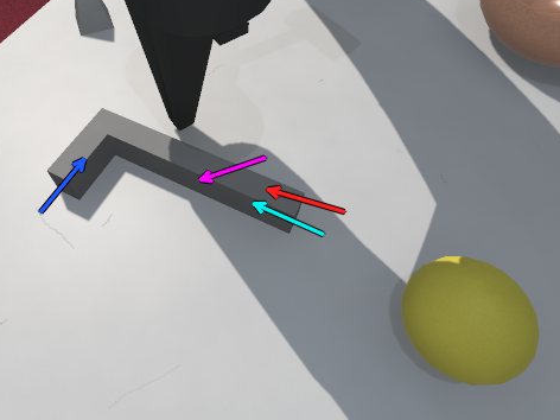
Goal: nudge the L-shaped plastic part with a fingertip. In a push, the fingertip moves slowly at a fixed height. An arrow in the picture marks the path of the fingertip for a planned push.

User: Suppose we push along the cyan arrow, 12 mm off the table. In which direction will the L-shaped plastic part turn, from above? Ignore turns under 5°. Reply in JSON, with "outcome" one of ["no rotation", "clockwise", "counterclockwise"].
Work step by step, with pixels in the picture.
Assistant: The push goes from (322, 234) to (254, 203).
In the picture, it goes mostly left.
The center of mass is at (167, 166).
The push's line passes through the center of mass.
Pushing left, through the center of mass, slides it with almost no turn.
Answer: {"outcome": "no rotation"}
